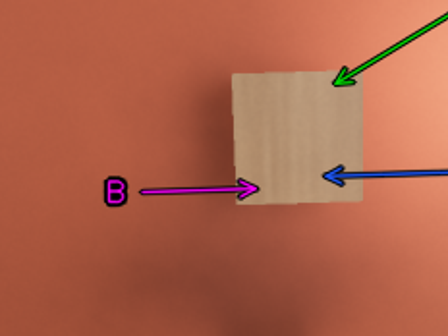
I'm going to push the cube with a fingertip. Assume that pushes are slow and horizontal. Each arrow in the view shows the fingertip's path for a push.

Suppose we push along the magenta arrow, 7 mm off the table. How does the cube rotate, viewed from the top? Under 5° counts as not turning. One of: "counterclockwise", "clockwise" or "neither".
counterclockwise
